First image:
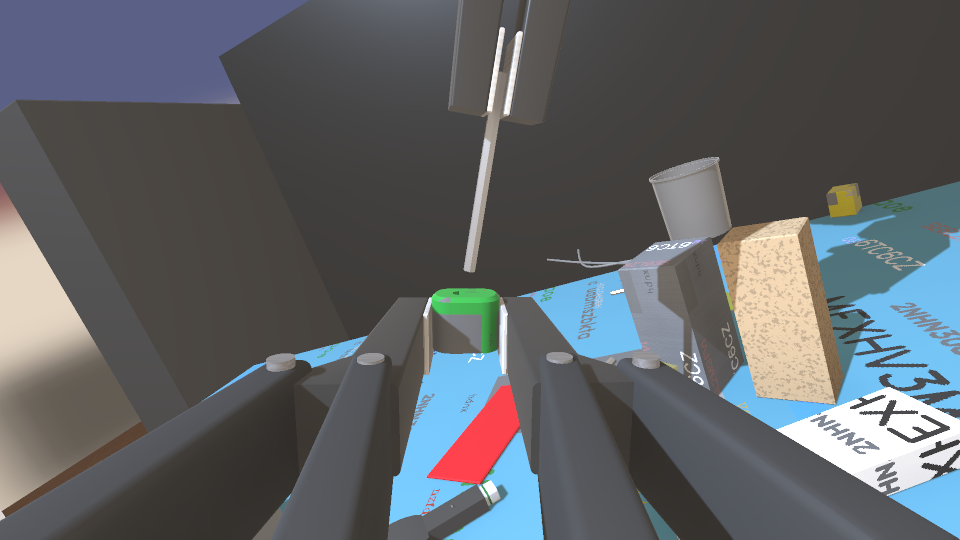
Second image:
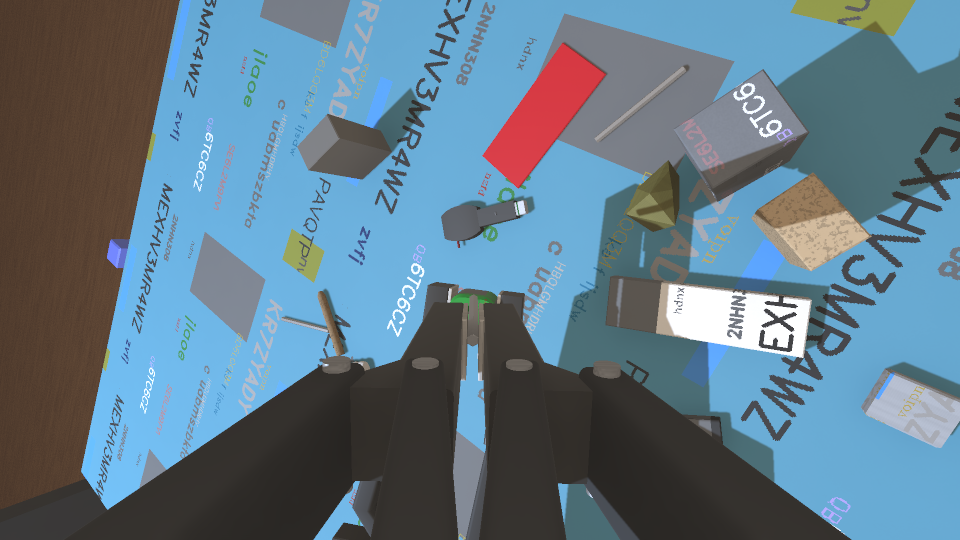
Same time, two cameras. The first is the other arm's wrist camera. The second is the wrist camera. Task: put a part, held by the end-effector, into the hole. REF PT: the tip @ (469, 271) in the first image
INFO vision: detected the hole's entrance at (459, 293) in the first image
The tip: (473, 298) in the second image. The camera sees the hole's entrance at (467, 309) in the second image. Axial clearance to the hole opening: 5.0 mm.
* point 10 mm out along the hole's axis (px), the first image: (458, 258)
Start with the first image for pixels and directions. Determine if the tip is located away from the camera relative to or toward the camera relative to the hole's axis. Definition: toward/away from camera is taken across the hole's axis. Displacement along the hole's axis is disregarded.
away
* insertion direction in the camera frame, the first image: [-0.01, 0.98, 0.22]
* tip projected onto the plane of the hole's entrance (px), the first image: (469, 287)
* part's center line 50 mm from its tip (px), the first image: (497, 93)
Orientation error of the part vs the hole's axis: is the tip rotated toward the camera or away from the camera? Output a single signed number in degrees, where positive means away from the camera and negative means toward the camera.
1.2
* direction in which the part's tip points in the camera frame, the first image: [-0.16, 0.96, 0.23]
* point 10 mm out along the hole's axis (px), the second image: (462, 314)
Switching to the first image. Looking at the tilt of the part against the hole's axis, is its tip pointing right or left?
left
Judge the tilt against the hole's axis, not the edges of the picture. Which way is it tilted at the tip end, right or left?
left
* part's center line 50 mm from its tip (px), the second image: (472, 335)
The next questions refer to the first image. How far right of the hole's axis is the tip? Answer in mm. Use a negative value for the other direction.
3
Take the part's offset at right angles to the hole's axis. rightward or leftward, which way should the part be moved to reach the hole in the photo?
leftward
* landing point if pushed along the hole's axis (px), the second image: (475, 296)
